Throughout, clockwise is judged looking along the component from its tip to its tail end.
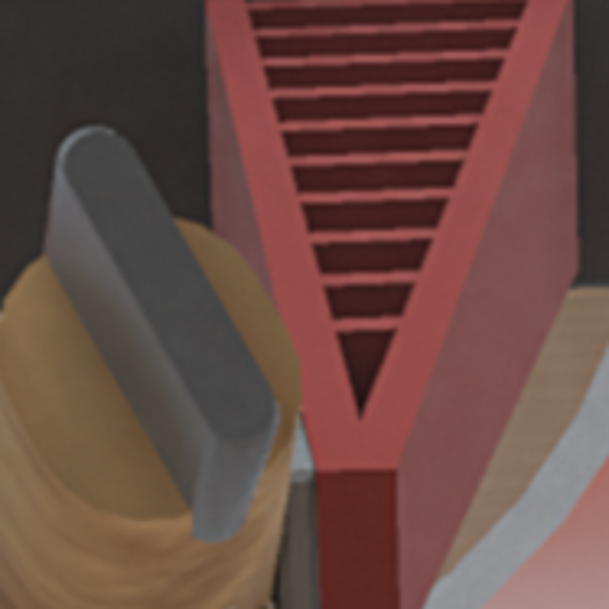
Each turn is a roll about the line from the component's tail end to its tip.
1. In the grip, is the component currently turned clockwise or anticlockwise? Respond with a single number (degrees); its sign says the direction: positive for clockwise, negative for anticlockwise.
-26.7

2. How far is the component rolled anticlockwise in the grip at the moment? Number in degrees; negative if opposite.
26.7
